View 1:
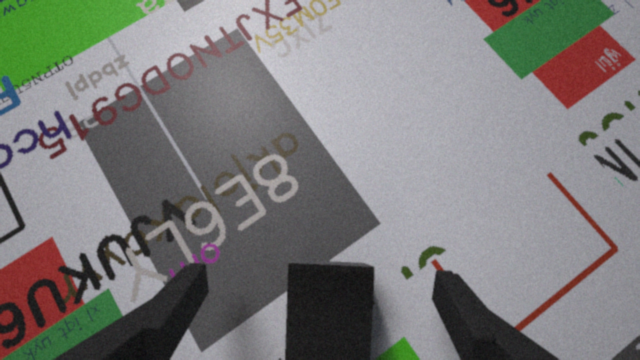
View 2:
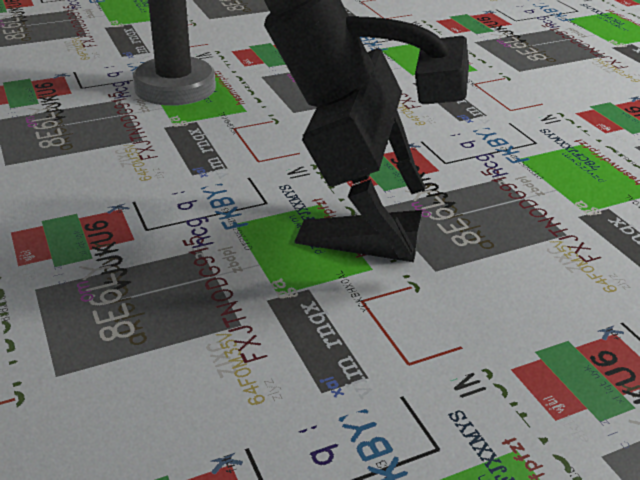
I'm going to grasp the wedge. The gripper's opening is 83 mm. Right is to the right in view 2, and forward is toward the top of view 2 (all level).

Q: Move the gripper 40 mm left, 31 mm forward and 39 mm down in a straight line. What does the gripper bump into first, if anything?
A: The table
